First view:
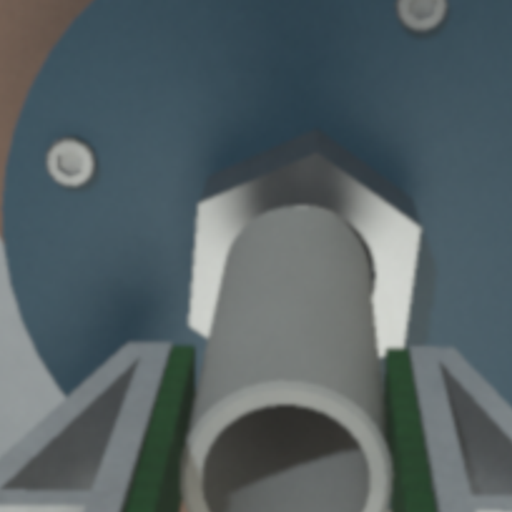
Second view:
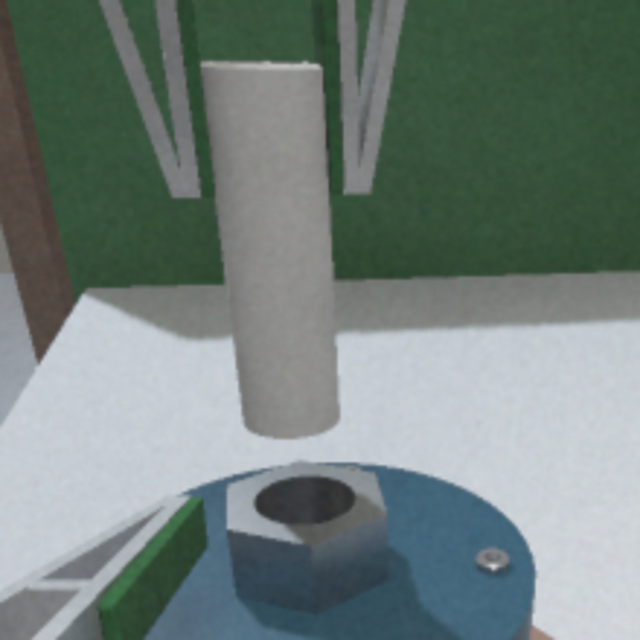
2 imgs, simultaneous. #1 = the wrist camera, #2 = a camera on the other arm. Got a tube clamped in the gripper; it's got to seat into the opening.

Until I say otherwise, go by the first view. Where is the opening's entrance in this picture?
(303, 277)

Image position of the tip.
(296, 278)

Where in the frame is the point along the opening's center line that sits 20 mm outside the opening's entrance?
(301, 335)

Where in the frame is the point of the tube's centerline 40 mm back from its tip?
(288, 427)

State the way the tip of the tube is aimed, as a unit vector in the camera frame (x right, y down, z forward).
[0.00, -0.39, 0.92]

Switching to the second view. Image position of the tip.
(292, 418)

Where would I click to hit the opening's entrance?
(305, 499)

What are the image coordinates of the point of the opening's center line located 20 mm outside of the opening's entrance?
(296, 387)

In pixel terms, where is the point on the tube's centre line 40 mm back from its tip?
(268, 148)

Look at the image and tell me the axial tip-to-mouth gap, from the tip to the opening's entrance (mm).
13.1 mm

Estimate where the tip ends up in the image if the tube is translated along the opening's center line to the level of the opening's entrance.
(298, 488)

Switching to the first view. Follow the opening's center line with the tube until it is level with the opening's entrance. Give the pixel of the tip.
(298, 244)

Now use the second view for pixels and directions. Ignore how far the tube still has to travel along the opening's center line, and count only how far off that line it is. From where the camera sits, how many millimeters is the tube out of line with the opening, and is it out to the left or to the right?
1.0 mm, to the left

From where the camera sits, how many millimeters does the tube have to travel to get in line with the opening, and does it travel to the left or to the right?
1.0 mm, to the right

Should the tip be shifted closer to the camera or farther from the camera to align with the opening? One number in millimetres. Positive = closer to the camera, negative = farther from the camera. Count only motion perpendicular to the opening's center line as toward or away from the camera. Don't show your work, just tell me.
+3.9

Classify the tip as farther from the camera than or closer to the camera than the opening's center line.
farther

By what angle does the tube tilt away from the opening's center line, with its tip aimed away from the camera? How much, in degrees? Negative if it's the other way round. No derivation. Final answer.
0.0

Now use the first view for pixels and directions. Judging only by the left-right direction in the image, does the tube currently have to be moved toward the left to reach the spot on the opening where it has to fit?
No

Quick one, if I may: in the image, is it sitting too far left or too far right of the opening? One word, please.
left
